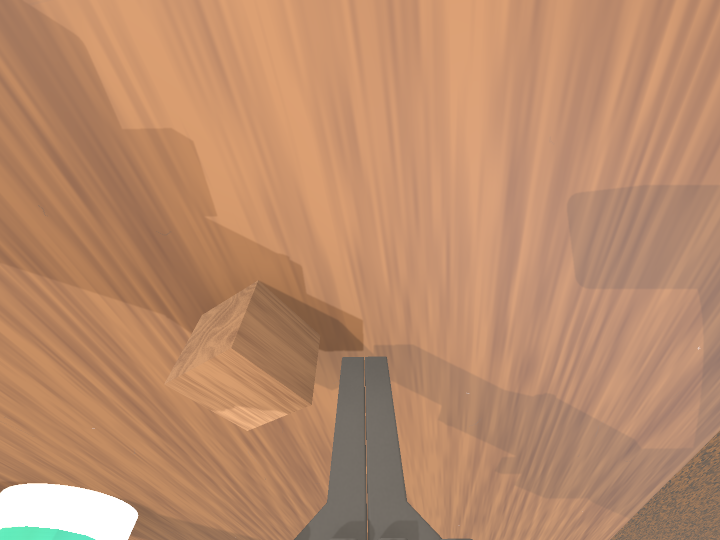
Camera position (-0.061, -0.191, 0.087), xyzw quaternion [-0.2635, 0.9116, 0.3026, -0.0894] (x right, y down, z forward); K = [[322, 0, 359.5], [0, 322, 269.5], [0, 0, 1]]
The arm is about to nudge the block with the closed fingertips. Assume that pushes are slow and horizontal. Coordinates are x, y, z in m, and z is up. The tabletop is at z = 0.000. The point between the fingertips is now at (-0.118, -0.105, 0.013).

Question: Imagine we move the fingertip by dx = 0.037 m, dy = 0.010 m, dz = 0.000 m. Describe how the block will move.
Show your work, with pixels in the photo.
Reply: The push goes from (364, 371) to (262, 353).
In the photo, it goes mostly left.
The center of mass is at (252, 356). Projected to the push's height, it's at (254, 352).
The push's line passes through the center of mass.
Pushing left, through the center of mass, slides it with almost no turn.
Answer: It slides along with almost no turn.

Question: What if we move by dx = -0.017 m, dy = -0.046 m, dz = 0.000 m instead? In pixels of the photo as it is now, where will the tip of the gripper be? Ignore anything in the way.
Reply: (487, 314)
